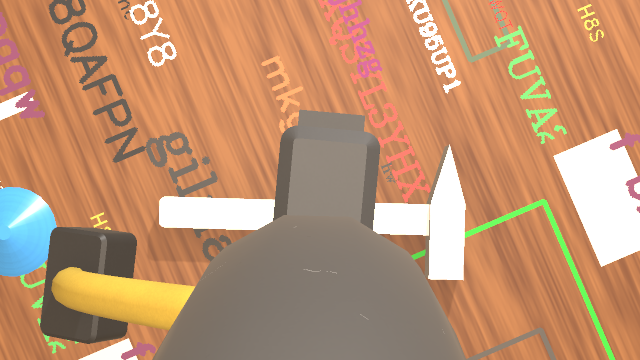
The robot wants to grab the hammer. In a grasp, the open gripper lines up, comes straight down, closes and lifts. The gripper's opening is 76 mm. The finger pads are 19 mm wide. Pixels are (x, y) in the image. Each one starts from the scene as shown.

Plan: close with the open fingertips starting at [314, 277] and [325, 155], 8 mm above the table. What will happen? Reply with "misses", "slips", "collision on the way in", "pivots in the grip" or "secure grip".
secure grip

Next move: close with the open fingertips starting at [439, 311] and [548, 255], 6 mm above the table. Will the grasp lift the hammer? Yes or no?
No
